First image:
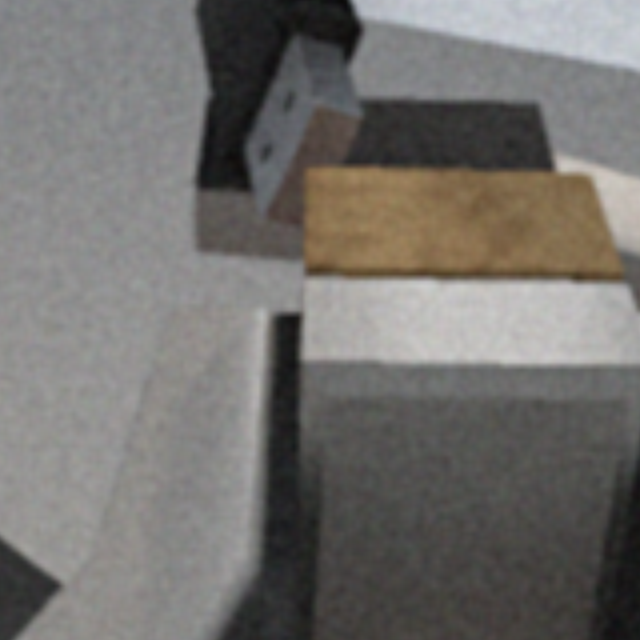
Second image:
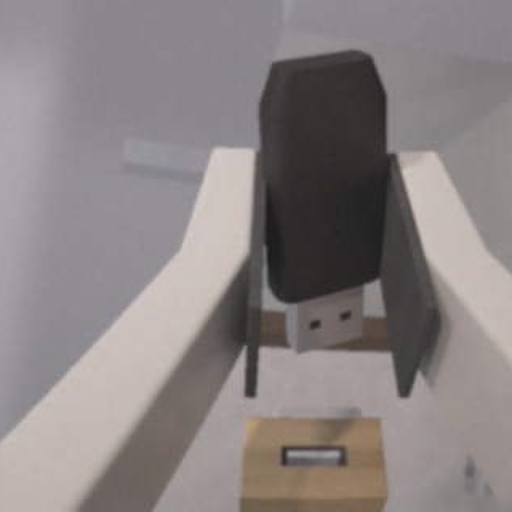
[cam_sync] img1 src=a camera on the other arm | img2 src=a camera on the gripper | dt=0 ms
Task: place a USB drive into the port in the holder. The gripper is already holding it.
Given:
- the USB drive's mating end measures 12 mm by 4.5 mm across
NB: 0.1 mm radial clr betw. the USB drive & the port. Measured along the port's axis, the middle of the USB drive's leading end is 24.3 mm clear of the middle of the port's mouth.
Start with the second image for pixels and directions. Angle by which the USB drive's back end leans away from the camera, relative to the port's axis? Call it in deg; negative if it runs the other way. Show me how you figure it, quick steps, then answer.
Tip at x=324, y=339
30 mm back along its center line: x=325, y=181
If it were straight, that would be at x=343, y=197
The difference has a component of 15.9 px away from the camera
At about 3.93 px/mm, that's 15.9 / 3.93 = 4.0 mm
Its back end leans asin(4.0 / 30) = 8° that way, so its tip points towards the camera
Answer: 8
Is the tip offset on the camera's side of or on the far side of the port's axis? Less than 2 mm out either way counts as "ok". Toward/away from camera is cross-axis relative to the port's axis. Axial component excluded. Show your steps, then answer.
The second image: tip at x=324, y=339, port at x=314, y=456
The first image: tip at x=312, y=169, port at x=437, y=338
Let g be the gap along the axis, d the offset away from the second image's camera, and s the offset to the right in the second image
s ≈ -1.8 mm
In the second image it looks 20.1 mm out along the axis: 0.53 g + 0.85 d + 0.01 s = 20.1
In the first image it looks -8.5 mm across the axis (right is positive): -1.0 d = -8.5
Solving: g = 24.3 mm, d = 8.5 mm
Answer: Far side
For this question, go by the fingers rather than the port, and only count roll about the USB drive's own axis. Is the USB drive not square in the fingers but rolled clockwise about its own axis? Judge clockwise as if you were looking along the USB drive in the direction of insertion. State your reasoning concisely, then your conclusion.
Across its tip, its midline runs from x=291, y=348 to x=356, y=329
Square in the fingers, that would run from x=288, y=340 to x=360, y=336
So it's rolled about 20° counterclockwise
Answer: No
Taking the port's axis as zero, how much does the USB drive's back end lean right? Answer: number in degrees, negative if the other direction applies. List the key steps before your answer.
Tip at x=324, y=339
30 mm back along its center line: x=325, y=181
If it were straight, that would be at x=343, y=197
The difference has a component of 21.1 px left
At about 6.9 px/mm, that's 21.1 / 6.9 = 3.1 mm
Its back end leans asin(3.1 / 30) = 6° that way, so its tip points right
Answer: -6
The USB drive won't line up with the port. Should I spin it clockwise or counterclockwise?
Spin it 21° clockwise.
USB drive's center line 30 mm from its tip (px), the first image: x=267, y=9
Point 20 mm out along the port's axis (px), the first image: x=421, y=201
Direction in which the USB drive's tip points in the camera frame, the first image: [0.06, 0.45, -0.89]
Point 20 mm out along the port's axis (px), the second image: x=326, y=394
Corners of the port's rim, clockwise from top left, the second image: x=281, y=445, x=346, y=445, x=348, y=466, x=280, y=466
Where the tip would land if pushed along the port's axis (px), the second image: x=311, y=419
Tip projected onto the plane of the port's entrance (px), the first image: x=310, y=330
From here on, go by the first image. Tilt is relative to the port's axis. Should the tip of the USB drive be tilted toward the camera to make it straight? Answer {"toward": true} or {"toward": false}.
{"toward": true}
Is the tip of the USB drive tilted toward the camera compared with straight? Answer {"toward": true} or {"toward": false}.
{"toward": false}
